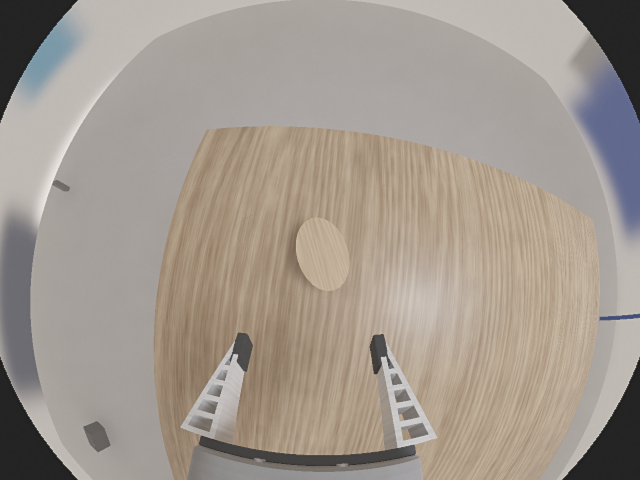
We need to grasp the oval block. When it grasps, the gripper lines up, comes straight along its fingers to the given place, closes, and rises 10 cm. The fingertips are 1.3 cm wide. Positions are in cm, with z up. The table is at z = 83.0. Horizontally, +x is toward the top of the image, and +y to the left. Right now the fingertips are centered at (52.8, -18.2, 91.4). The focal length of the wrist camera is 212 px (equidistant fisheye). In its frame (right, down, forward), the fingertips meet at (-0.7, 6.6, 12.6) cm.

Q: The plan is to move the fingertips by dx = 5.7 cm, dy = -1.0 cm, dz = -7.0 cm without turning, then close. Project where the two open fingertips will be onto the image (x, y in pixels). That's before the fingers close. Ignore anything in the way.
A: (285, 268) and (365, 267)

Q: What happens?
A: It's held firmly, and lifts cleanly.
